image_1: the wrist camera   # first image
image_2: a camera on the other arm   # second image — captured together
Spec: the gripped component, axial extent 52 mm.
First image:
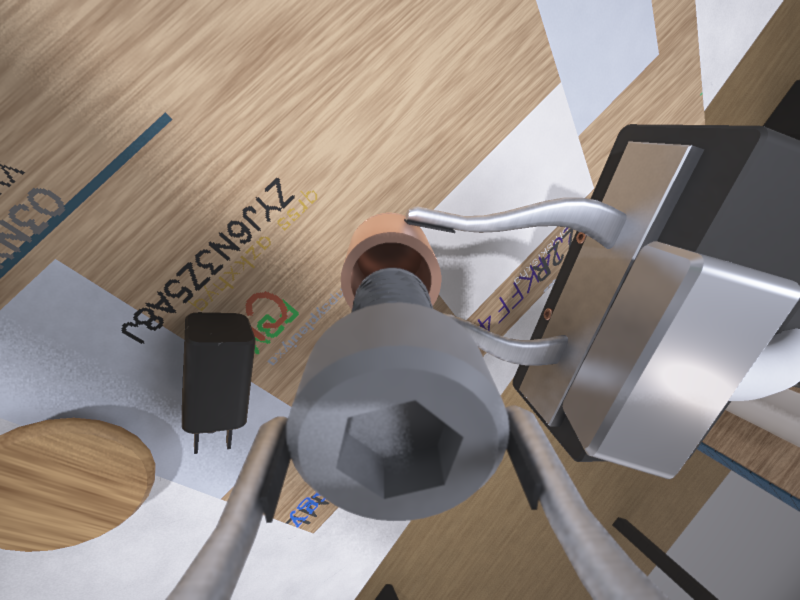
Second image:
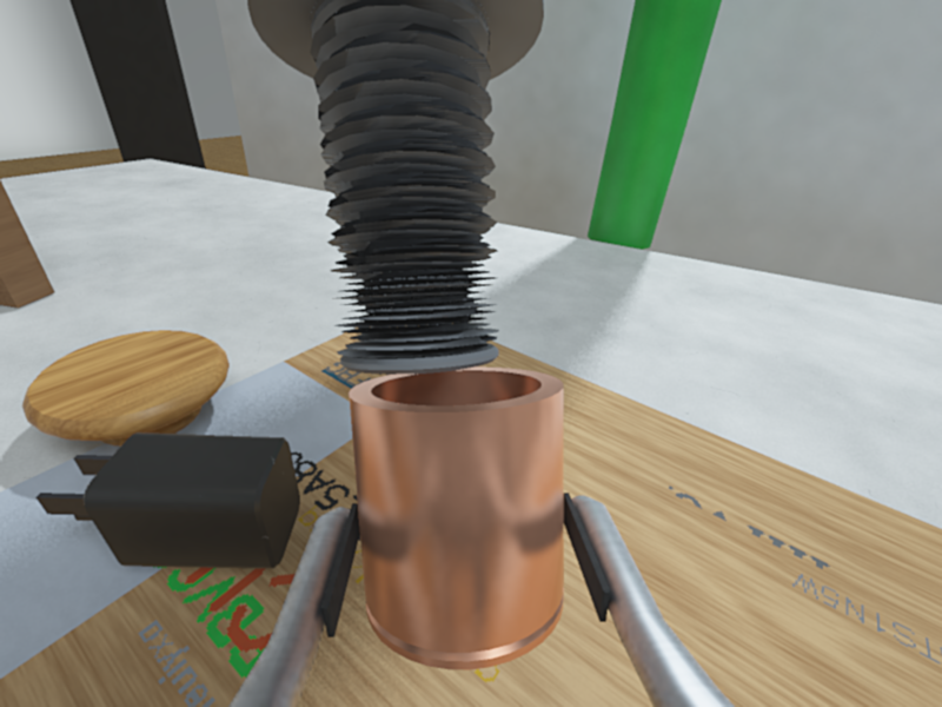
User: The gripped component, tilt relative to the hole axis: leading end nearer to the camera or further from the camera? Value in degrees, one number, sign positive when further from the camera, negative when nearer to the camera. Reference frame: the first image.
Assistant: 0

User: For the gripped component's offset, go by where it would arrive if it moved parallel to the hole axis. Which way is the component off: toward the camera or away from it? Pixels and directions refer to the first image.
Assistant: Away from the camera, 4 mm.

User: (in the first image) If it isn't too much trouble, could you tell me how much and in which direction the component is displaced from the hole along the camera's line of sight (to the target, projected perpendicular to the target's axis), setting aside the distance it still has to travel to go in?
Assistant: 4 mm away from the camera
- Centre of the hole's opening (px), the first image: (391, 282)
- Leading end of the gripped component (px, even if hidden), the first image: (391, 302)
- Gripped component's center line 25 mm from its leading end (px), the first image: (394, 351)
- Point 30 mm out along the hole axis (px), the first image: (395, 335)
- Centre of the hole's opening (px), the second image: (456, 384)
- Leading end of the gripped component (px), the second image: (420, 361)
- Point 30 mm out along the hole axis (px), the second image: (446, 131)
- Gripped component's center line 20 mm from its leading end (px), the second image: (411, 191)
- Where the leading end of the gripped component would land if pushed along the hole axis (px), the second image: (422, 387)
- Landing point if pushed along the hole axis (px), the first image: (391, 297)

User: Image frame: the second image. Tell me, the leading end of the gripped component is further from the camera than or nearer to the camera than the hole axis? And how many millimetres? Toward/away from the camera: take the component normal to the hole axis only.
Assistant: 1 mm nearer

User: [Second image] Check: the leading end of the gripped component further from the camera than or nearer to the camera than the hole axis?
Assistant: Nearer
